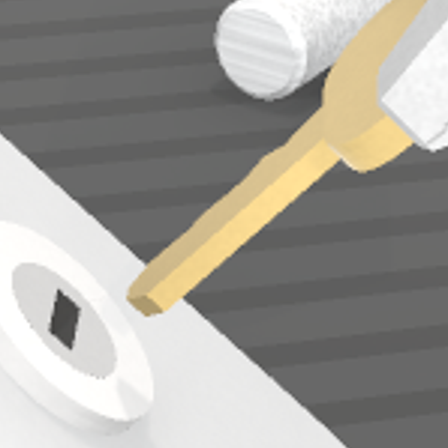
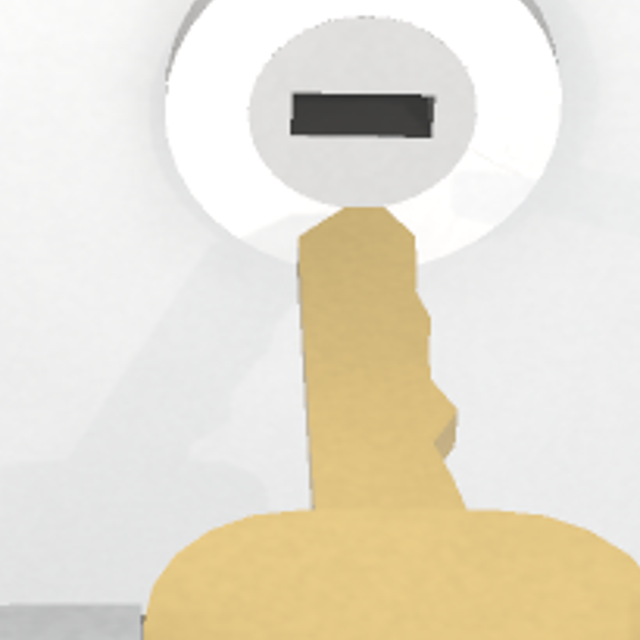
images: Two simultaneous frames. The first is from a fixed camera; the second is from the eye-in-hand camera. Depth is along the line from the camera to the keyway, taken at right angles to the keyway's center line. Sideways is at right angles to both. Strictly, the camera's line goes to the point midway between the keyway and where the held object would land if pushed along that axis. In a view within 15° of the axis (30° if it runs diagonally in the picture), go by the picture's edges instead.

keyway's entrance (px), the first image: (64, 319)
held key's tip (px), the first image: (136, 302)
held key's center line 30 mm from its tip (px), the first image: (360, 105)
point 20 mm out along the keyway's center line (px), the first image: (207, 194)
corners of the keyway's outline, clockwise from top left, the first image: (57, 288), (80, 308), (71, 352), (48, 331)
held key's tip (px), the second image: (363, 224)
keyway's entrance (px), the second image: (362, 115)
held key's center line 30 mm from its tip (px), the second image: (400, 579)
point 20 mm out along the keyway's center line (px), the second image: (373, 315)
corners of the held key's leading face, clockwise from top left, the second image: (344, 207), (385, 207), (382, 241), (342, 241)
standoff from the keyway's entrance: 7 mm
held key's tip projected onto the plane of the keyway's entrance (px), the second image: (360, 162)
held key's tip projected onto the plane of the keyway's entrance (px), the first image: (90, 342)
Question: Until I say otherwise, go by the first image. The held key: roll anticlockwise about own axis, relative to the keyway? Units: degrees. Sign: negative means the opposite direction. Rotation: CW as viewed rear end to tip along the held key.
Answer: 0
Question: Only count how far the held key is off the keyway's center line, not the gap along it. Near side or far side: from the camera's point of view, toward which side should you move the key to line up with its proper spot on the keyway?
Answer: Near side
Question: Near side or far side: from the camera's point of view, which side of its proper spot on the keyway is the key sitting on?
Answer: Far side
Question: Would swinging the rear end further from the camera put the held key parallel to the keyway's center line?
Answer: no
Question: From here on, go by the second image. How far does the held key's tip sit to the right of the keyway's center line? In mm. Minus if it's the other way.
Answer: 0
